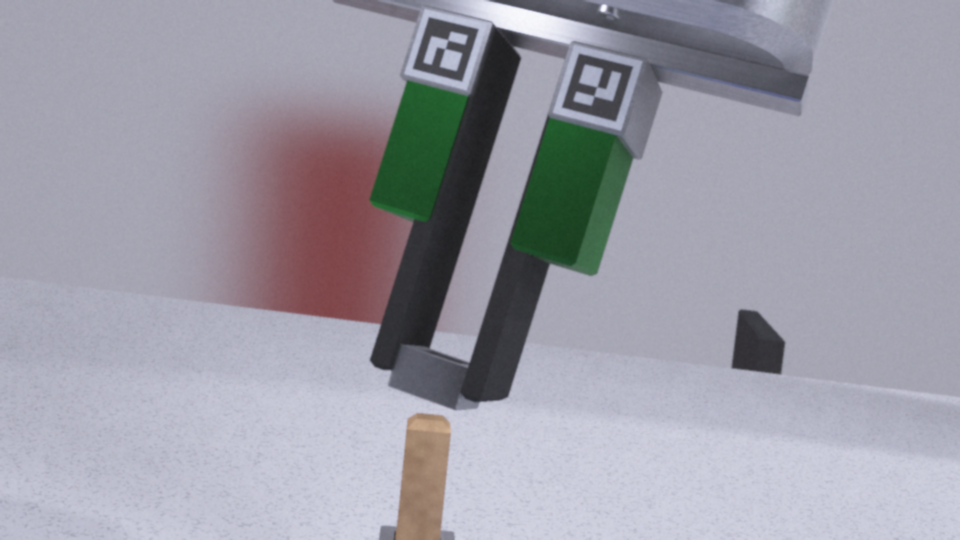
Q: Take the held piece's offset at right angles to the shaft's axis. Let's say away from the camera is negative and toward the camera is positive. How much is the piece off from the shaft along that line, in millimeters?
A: -3 mm

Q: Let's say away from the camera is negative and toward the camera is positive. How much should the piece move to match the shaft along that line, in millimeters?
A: +3 mm

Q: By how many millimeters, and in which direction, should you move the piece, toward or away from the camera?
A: 3 mm toward the camera

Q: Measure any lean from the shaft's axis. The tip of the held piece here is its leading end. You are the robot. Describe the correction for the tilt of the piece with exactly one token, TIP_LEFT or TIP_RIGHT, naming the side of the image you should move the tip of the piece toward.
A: TIP_RIGHT

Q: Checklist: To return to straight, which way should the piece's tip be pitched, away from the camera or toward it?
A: The tip should be pitched 6° away from the camera.
